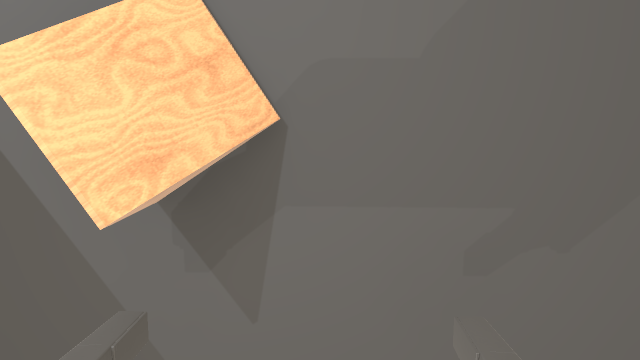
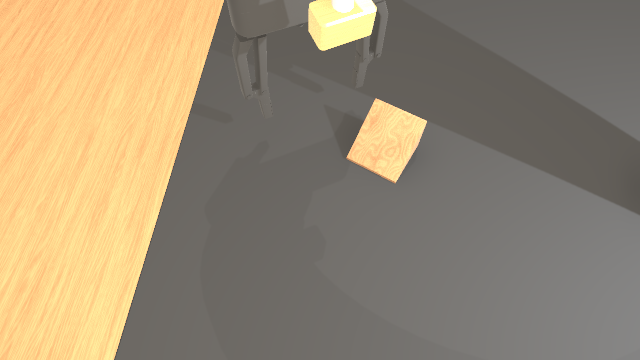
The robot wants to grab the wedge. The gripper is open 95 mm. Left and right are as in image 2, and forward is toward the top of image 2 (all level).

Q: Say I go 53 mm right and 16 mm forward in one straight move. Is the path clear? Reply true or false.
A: true
